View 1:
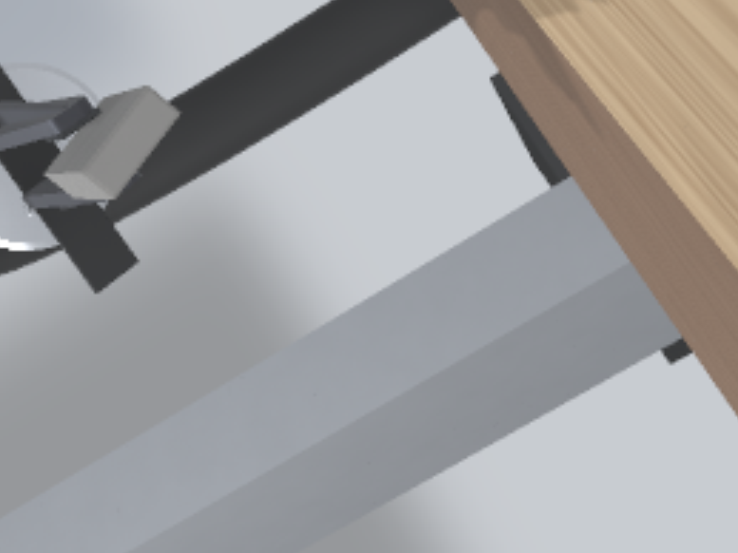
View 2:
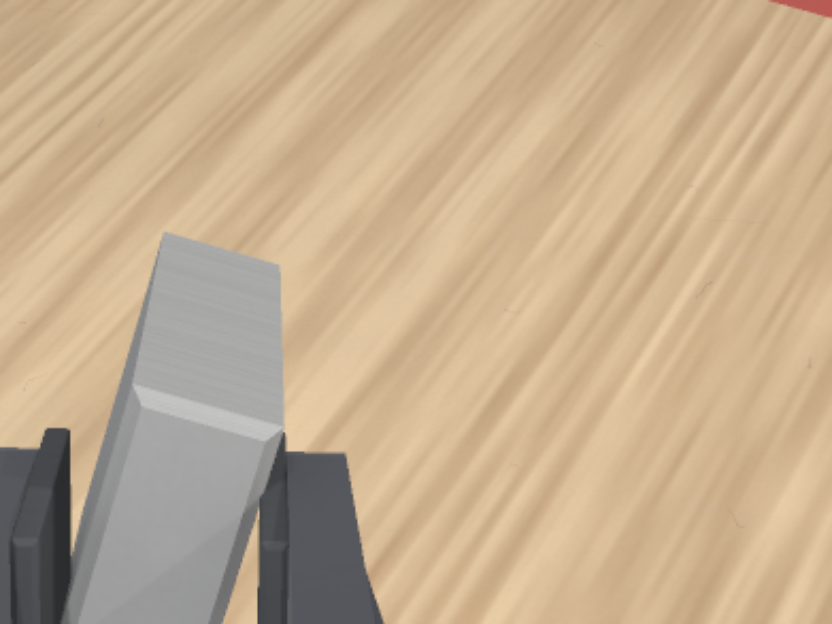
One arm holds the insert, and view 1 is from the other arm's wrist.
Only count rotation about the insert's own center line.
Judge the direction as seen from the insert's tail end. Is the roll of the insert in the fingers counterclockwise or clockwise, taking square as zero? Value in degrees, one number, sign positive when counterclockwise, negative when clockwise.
-15.7
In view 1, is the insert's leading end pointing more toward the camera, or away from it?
toward
